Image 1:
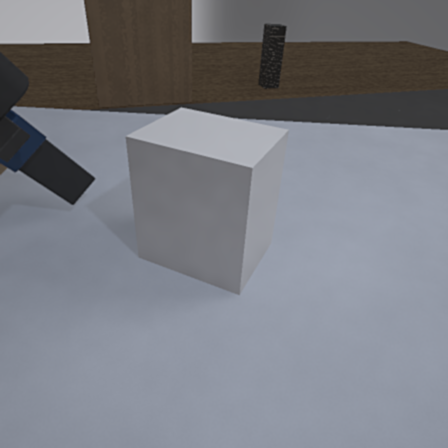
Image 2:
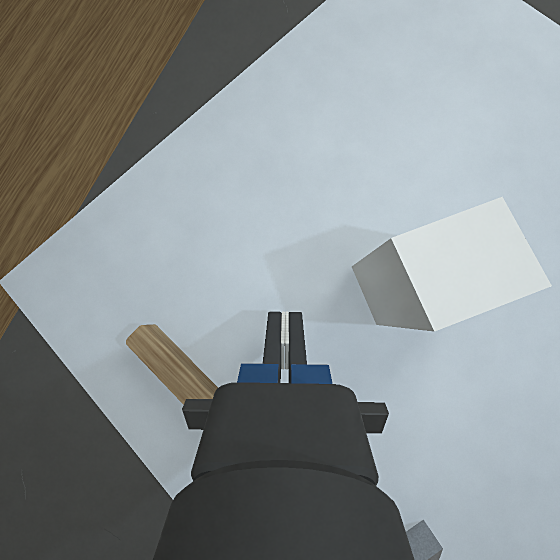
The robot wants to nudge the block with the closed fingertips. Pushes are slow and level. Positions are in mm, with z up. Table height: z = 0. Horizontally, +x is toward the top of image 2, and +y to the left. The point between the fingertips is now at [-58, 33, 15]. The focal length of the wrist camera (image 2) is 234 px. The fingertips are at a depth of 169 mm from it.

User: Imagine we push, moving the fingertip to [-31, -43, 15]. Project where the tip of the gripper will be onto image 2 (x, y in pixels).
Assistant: [388, 285]

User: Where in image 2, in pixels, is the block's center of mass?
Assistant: [426, 273]

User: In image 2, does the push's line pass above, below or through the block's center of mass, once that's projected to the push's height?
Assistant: Through it

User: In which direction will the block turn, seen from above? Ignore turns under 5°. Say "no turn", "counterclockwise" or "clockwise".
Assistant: no turn

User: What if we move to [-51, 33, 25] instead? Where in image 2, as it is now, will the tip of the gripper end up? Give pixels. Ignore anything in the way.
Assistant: [285, 313]

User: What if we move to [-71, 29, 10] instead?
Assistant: [290, 341]

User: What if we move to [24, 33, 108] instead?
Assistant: [284, 115]

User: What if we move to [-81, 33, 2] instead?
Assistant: [285, 352]
